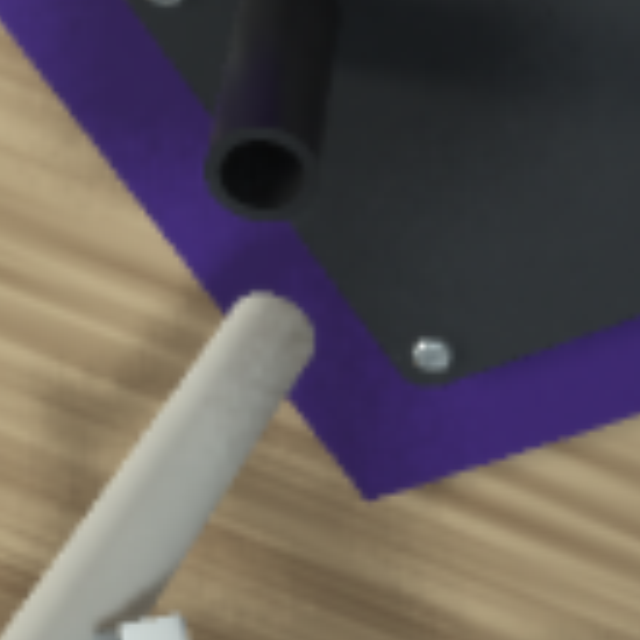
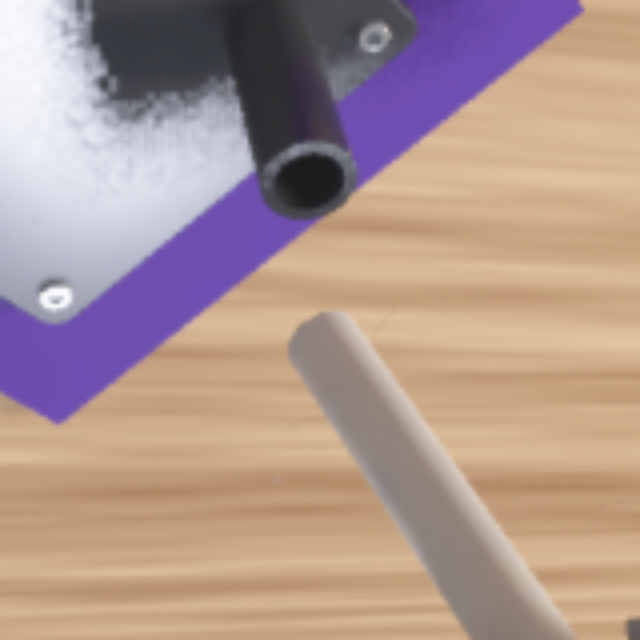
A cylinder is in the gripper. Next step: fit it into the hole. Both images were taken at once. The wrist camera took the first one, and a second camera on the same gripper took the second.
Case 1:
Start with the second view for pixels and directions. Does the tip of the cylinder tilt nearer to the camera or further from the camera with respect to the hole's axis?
nearer
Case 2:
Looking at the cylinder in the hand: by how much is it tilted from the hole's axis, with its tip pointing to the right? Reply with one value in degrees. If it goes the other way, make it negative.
-15.1
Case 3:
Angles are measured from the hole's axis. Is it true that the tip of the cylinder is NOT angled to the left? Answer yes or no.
no
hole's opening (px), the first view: (261, 175)
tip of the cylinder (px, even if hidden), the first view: (274, 328)
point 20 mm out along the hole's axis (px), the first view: (239, 306)
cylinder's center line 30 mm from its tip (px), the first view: (128, 547)
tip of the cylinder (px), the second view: (318, 335)
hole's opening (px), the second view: (309, 181)
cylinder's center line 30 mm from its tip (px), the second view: (469, 559)
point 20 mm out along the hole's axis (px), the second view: (343, 302)
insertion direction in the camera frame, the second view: [-0.24, -0.59, 0.77]
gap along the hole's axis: 23.2 mm
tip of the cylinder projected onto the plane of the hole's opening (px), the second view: (281, 192)
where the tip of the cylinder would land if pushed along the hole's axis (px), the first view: (296, 172)
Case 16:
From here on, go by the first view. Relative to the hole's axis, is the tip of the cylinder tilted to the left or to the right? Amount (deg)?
right, 15.7°
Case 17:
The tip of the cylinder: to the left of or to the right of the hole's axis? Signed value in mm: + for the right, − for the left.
+3.2
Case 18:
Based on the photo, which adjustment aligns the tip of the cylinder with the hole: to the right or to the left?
left
